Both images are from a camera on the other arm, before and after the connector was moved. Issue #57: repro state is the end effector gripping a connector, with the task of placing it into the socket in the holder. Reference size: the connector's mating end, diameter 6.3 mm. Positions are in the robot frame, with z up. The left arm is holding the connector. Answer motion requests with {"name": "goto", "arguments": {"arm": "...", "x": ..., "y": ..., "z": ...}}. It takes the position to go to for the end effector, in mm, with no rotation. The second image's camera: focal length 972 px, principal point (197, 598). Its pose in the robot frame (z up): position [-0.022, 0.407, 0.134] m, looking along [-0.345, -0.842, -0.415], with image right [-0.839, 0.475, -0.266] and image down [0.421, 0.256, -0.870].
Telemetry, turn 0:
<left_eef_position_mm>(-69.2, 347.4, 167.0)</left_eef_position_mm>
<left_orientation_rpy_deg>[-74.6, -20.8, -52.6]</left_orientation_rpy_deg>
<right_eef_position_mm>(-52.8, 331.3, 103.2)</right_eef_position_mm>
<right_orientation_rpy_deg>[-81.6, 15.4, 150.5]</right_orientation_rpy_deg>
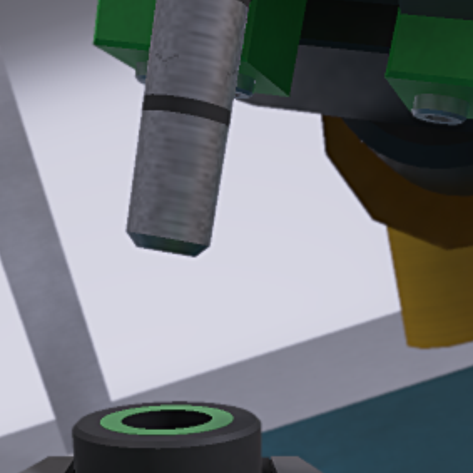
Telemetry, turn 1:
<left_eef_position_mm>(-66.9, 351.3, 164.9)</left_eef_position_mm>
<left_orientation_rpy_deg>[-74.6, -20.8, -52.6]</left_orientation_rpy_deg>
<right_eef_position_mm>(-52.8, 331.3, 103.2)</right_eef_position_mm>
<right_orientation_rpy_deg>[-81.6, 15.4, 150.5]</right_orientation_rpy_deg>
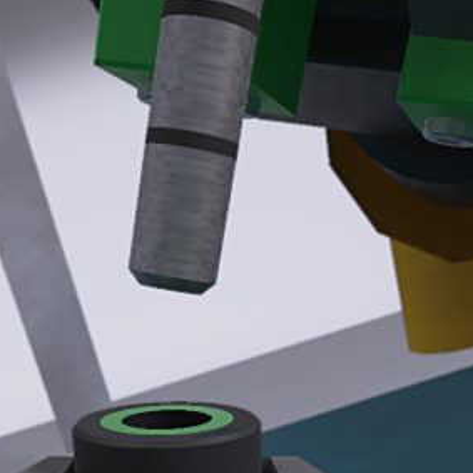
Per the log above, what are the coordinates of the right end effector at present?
(-52.8, 331.3, 103.2)

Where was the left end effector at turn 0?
(-69.2, 347.4, 167.0)

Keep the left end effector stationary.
{"name": "goto", "arguments": {"arm": "left", "x": -66.9, "y": 351.3, "z": 164.9}}
